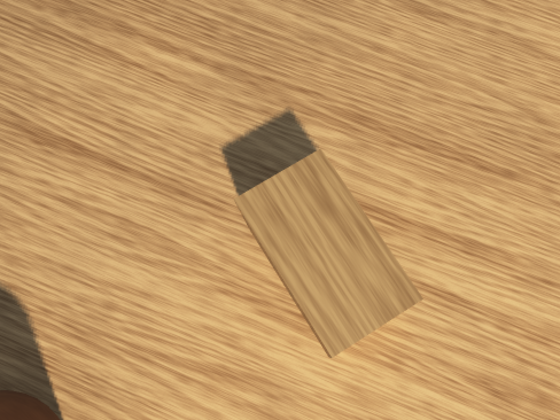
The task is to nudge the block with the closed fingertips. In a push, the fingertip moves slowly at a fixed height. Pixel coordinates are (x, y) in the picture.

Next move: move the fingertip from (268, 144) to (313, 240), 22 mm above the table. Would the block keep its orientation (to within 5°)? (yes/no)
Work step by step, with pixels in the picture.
In the picture, it goes mostly down.
The center of mass is at (325, 260).
The push's line passes through the center of mass.
Pushing down, through the center of mass, slides it with almost no turn.
Answer: yes
